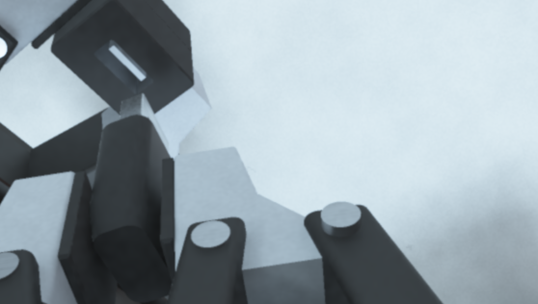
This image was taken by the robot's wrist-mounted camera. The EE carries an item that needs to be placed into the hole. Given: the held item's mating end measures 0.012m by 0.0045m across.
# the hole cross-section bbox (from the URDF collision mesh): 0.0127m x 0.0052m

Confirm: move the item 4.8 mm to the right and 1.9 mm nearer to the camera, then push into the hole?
Not yet. That move goes the wrong way. Tilt the item's back end 3 degrees further from the camera, pivoting on its leading end. Turn it 17 degrees anticlockwise, as seen from its back end. Move the item 4.8 mm to the left and 1.9 mm nearer to the camera. Then slide it straight in.
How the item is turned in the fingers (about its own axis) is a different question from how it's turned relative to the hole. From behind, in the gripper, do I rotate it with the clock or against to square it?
with
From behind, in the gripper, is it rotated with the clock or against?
against
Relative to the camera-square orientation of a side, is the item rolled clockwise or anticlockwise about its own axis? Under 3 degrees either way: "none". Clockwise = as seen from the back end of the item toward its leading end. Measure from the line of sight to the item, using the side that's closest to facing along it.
anticlockwise
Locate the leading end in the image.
(145, 122)
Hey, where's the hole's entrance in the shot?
(124, 67)
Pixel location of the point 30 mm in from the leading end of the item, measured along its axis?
(139, 223)
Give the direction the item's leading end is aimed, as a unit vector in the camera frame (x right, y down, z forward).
[-0.08, -0.61, 0.79]
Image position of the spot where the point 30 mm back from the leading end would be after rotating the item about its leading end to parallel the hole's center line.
(142, 231)
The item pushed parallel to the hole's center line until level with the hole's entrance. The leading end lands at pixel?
(147, 78)
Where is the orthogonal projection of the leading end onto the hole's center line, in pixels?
(120, 111)
